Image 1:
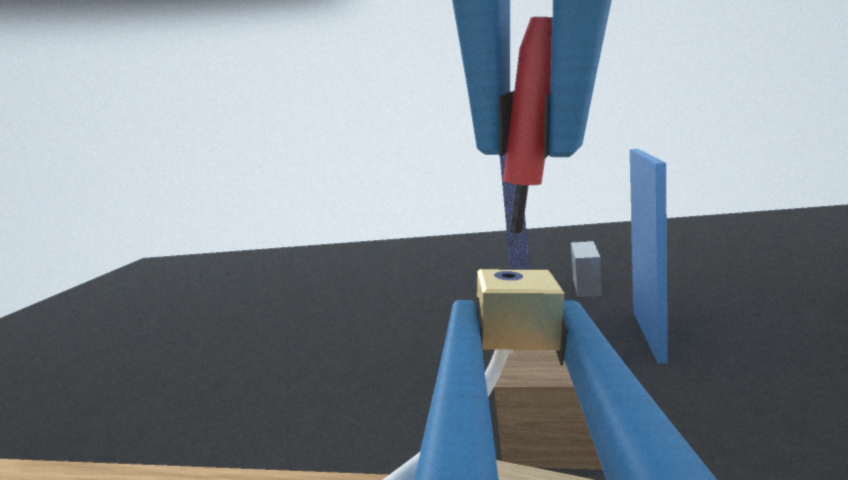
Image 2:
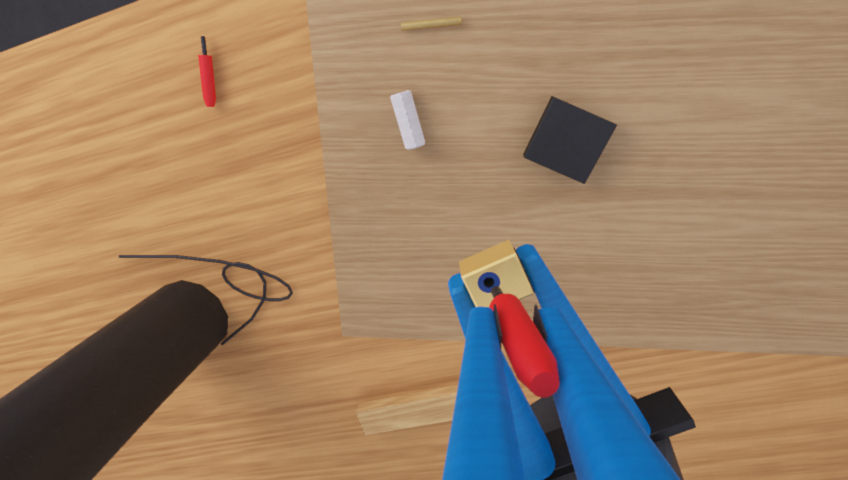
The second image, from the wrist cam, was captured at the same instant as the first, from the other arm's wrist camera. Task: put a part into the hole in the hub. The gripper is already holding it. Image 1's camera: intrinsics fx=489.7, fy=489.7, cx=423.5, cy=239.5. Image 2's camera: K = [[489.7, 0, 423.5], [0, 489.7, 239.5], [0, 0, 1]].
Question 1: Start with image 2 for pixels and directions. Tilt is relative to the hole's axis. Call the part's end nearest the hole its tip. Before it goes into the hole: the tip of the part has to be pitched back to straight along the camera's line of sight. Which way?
Away from the lens
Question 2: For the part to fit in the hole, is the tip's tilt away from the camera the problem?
No
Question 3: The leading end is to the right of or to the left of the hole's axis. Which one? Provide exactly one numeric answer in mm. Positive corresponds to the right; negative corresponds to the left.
1.4
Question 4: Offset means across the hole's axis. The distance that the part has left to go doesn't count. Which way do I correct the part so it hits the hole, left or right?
left
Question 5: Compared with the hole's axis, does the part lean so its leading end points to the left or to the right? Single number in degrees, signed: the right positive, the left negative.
-4
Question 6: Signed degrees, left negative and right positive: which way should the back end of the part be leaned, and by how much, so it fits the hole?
-4°
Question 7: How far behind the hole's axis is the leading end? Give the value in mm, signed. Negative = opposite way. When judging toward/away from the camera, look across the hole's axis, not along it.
-1.6
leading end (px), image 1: (515, 232)
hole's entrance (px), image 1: (508, 275)
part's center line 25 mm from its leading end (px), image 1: (528, 139)
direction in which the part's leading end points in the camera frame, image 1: [-0.07, 0.95, 0.30]
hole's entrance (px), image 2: (488, 282)
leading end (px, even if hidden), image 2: (495, 290)
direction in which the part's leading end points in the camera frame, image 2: [-0.06, -0.29, 0.95]
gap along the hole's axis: 12.0 mm
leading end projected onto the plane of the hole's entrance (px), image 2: (491, 277)
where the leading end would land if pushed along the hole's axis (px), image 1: (513, 274)
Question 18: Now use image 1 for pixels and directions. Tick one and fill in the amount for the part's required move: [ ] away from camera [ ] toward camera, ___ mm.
Toward camera, 1.7 mm
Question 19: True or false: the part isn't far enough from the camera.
False
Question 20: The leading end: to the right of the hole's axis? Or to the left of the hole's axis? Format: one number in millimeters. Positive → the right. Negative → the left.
1.4
